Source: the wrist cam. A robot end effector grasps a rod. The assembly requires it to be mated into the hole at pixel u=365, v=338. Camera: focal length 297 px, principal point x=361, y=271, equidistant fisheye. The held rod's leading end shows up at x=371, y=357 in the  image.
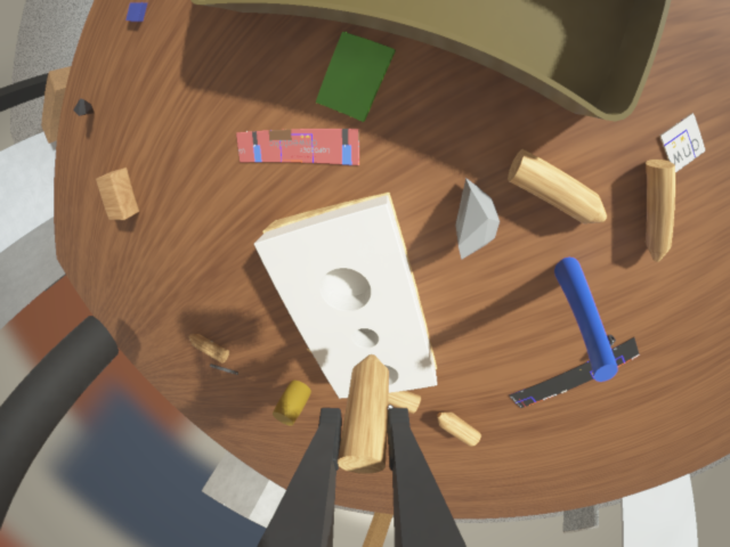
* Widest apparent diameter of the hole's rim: 28 px
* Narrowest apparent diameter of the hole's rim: 20 px
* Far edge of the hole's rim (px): x=364, y=348
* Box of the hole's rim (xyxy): [351, 328, 379, 348]
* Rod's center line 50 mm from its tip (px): x=363, y=444
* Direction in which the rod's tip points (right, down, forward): [0.09, -0.49, 0.87]
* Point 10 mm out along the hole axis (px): x=364, y=348
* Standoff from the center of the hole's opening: 43.4 mm
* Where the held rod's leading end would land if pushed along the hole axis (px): x=377, y=307
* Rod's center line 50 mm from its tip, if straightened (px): x=361, y=444
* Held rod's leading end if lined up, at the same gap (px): x=358, y=388
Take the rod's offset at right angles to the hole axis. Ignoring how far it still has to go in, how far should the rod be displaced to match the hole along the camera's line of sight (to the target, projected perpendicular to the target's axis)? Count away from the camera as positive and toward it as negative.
+27.3 mm
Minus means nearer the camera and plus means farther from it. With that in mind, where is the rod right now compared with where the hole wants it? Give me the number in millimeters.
-27.3 mm
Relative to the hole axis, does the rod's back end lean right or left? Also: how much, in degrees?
Right, 0.8°
